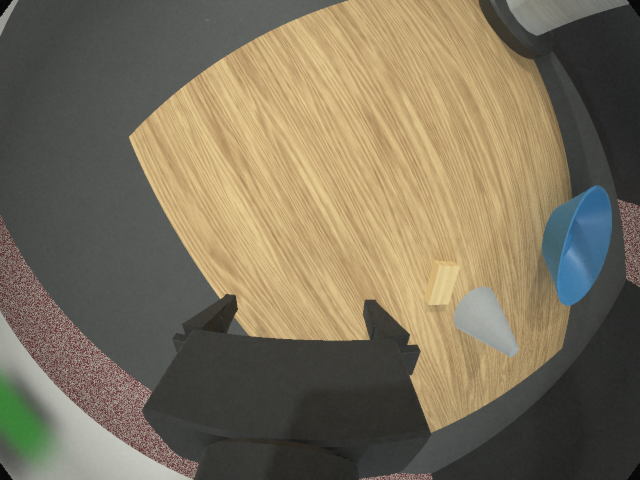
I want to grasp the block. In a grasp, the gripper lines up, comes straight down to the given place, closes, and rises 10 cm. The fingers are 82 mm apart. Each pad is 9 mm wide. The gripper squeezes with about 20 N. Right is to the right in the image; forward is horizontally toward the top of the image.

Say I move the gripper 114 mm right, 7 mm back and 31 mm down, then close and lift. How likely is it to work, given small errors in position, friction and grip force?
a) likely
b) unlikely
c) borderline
a

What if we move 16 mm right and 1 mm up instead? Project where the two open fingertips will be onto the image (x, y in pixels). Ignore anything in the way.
[259, 304] and [387, 307]

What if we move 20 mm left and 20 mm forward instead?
[204, 273] and [332, 279]
